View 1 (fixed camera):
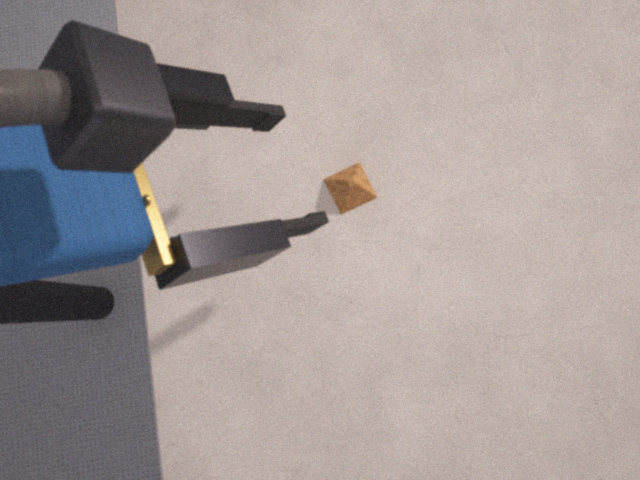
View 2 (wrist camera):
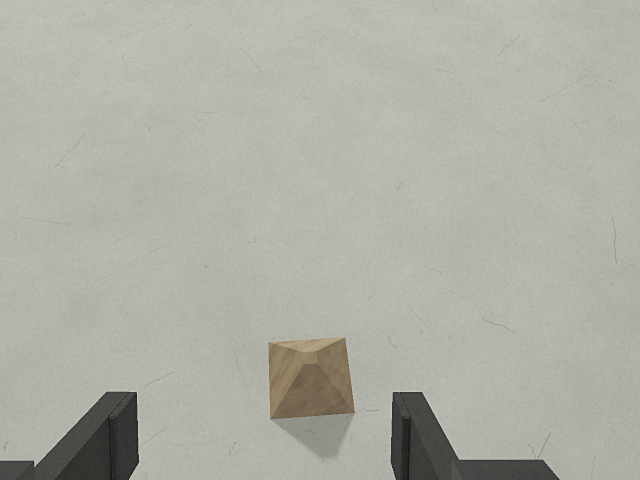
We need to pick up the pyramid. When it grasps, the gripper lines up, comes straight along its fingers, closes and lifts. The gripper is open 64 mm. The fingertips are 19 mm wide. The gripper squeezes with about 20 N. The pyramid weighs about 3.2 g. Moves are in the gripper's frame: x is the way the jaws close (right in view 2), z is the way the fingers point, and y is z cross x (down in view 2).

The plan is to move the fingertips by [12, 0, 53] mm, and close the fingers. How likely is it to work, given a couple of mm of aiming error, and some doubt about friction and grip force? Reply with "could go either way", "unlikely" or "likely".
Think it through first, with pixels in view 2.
Open fingertips: [222, 358] and [402, 358]
Their height above the table: 11 mm
Way in: clear.
The fingers overlap it by 6 mm from their tips.
They meet a corner or a slope.
That's too steep for friction to hold.
Answer: unlikely

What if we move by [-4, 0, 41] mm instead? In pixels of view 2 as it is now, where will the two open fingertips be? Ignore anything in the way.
[167, 369] and [360, 369]

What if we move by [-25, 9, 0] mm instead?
[38, 462] and [291, 461]

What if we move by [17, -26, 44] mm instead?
[229, 290] and [421, 291]

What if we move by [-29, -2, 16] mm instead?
[53, 391] and [281, 392]
